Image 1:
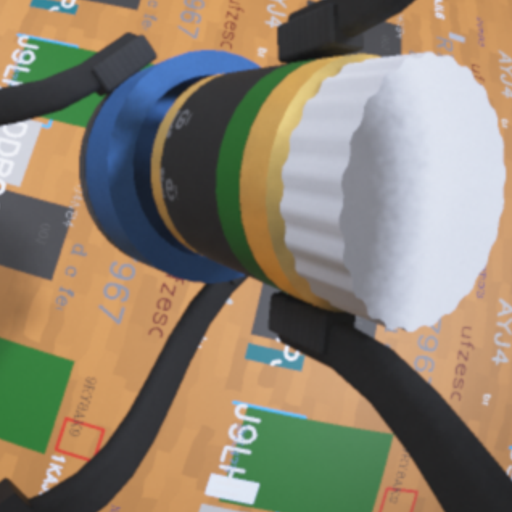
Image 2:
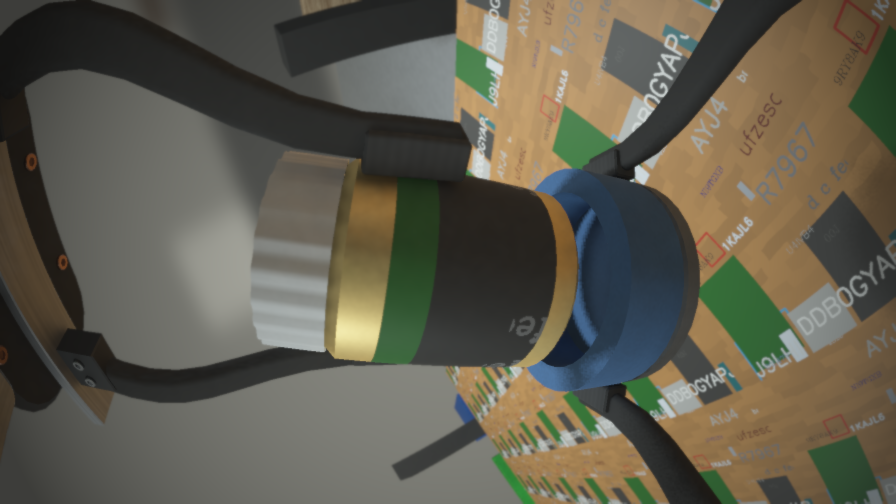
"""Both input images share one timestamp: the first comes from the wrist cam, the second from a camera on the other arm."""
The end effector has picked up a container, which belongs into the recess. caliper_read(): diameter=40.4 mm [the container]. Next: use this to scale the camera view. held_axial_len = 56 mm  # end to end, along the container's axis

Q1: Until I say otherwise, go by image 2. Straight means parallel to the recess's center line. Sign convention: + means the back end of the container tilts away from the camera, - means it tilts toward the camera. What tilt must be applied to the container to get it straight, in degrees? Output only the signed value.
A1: +2
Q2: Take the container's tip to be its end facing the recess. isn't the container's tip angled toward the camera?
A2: no
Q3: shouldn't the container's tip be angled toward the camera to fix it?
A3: yes
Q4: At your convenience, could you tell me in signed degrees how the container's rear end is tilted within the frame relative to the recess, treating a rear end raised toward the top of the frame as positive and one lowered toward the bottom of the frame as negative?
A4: +4°
